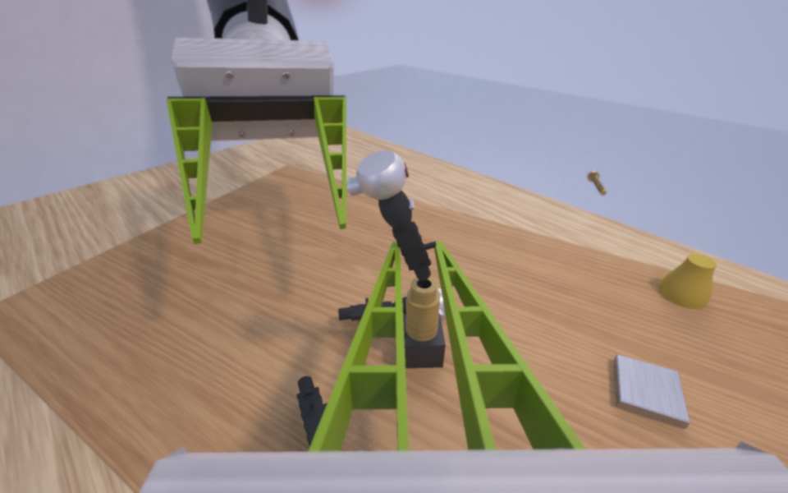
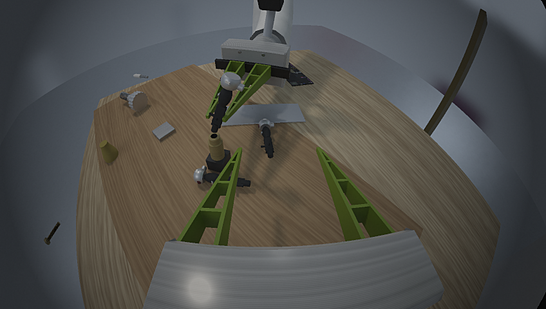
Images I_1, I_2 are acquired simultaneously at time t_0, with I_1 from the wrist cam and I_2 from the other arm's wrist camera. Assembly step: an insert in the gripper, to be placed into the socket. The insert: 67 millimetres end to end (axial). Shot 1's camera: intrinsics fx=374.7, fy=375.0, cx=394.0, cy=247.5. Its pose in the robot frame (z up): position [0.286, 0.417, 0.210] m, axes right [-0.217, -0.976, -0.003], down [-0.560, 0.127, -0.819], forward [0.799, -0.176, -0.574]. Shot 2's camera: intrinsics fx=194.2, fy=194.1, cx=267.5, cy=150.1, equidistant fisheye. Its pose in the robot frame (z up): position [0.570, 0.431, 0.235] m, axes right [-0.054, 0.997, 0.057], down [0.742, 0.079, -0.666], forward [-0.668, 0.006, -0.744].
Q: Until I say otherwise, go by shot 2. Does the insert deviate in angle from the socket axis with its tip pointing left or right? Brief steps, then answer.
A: Tip at (214, 130)
50 mm back along its center line: (227, 91)
If it were straight, that would be at (207, 90)
The difference has a component of 19.2 px right
At about 1.07 px/mm, that's 19.2 / 1.07 = 17.9 mm
Its back end leans asin(17.9 / 50) = 21° that way, so its tip points left
Answer: left
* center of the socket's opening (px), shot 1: (424, 283)
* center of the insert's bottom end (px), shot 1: (423, 274)
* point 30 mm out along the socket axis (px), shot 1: (426, 233)
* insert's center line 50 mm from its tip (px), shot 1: (390, 197)
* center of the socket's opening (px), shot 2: (214, 136)
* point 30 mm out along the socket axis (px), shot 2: (210, 114)
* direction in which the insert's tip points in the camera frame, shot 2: [-0.40, 0.67, 0.62]
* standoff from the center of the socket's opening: 6.7 mm
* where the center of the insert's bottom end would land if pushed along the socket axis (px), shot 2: (215, 135)
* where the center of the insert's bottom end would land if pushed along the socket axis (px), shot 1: (423, 285)
